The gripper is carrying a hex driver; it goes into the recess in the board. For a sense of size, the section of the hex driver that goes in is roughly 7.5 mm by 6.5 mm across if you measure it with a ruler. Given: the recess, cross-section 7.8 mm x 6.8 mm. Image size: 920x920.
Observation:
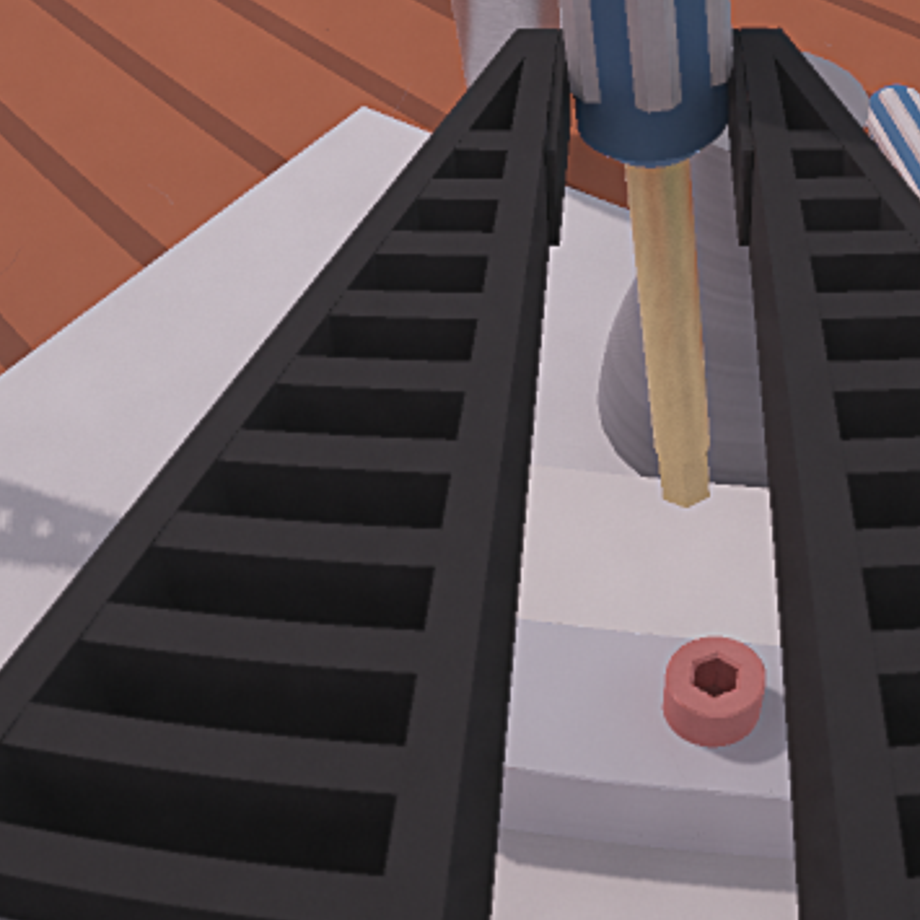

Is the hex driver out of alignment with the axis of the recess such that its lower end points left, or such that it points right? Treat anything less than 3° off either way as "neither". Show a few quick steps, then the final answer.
Lower end at (686, 490)
50 mm back along its center line: (661, 213)
If it were straight, that would be at (708, 217)
The difference has a component of 46.7 px left
At about 8.47 px/mm, that's 46.7 / 8.47 = 5.5 mm
Its rear end leans asin(5.5 / 50) = 6° that way, so its lower end points right
=> right

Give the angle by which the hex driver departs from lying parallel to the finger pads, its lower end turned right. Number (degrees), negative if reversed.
4

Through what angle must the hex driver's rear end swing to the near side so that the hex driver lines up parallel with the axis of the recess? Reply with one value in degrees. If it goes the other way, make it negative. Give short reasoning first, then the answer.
Lower end at (686, 490)
50 mm back along its center line: (661, 213)
If it were straight, that would be at (708, 217)
The difference has a component of 1.8 px to the far side
At about 5.27 px/mm, that's 1.8 / 5.27 = 0.3 mm
Its rear end leans asin(0.3 / 50) = 0° that way
=> 0

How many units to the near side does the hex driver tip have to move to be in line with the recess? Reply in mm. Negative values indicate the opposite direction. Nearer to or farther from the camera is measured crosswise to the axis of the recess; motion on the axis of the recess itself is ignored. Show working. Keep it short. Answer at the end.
Lower end at (686, 490), recess at (716, 675)
Gap along the axis ≈ 39.2 mm
Pushed straight in, it lands at (672, 642)
Its miss has a component of 28.4 px to the far side
Scale that way ≈ 5.07 px/mm
Offset = 28.4 / 5.07 = 5.6 mm
=> 5.6

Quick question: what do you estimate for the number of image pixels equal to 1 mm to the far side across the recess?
5.1
